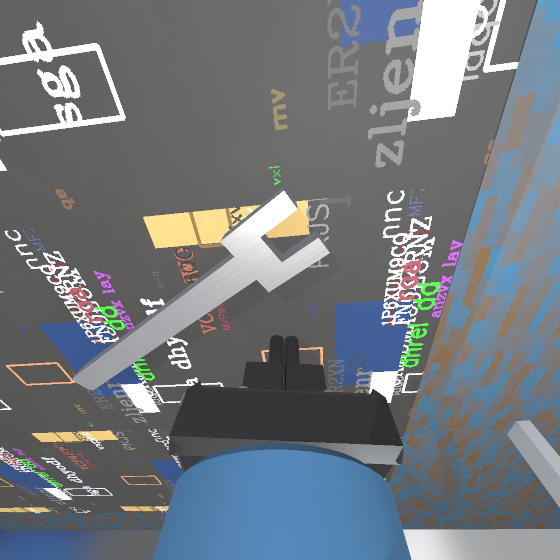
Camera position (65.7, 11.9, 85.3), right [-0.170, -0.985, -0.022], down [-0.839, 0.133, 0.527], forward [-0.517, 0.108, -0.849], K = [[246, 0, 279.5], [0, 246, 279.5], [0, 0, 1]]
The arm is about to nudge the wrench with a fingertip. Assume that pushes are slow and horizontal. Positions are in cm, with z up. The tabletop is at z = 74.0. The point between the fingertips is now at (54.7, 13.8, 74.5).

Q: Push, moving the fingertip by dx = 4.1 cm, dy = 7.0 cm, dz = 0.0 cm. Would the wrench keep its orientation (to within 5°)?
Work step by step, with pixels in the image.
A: The push goes from (284, 341) to (147, 302).
In the image, it goes mostly left.
The center of mass is at (181, 310).
The push's line passes through the center of mass.
Pushing left, through the center of mass, slides it with almost no turn.
Answer: Yes
